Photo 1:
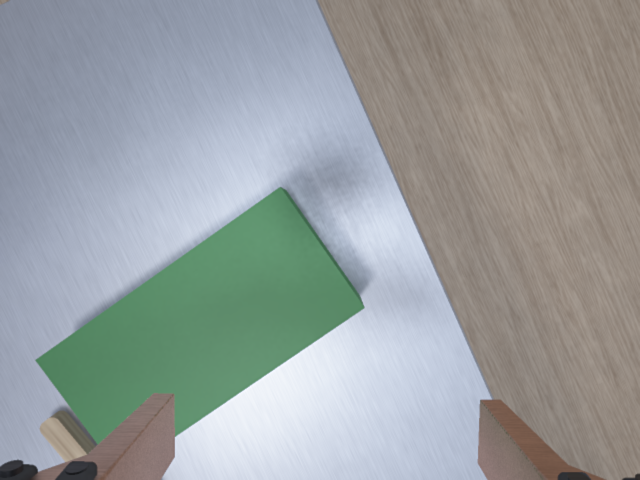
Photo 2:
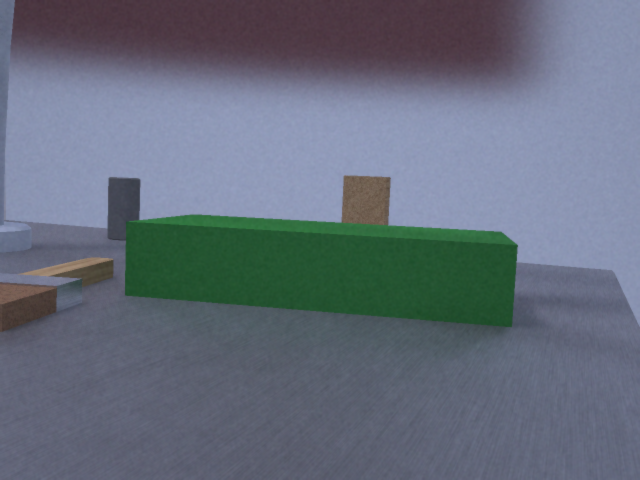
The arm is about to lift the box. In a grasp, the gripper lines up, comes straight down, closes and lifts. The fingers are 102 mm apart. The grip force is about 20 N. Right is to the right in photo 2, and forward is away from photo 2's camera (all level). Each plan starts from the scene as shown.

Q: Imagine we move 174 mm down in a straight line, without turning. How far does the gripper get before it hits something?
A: About 158 mm

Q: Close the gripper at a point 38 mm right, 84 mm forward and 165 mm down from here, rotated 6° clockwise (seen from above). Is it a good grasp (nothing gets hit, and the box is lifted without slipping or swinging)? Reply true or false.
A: false
